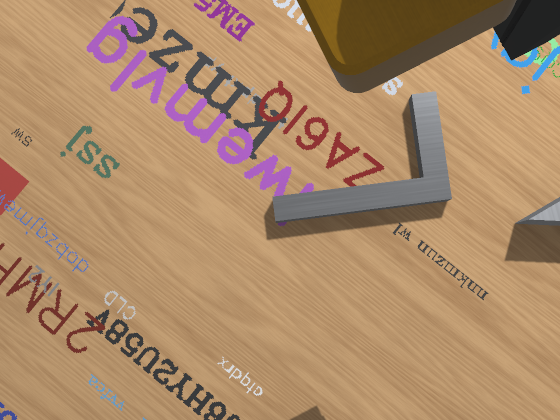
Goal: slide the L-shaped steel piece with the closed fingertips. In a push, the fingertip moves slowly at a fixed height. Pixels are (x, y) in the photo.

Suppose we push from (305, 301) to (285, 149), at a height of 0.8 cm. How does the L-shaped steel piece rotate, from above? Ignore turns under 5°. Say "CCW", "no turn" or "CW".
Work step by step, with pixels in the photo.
In the photo, it goes mostly up.
The center of mass is at (382, 178).
The push's line passes left of the center of mass.
Pushing up, left of the center of mass, turns it clockwise.
Answer: CW
